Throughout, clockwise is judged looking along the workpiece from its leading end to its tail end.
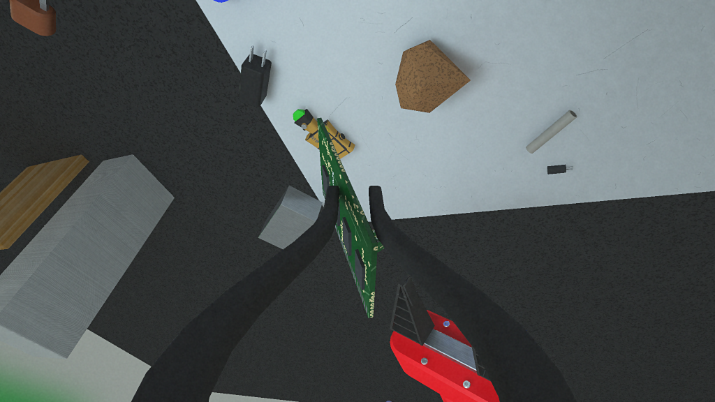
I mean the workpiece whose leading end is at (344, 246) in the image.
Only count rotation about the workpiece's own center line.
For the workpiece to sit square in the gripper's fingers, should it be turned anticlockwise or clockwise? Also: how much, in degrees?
anticlockwise, 17°
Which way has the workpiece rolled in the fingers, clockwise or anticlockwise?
clockwise
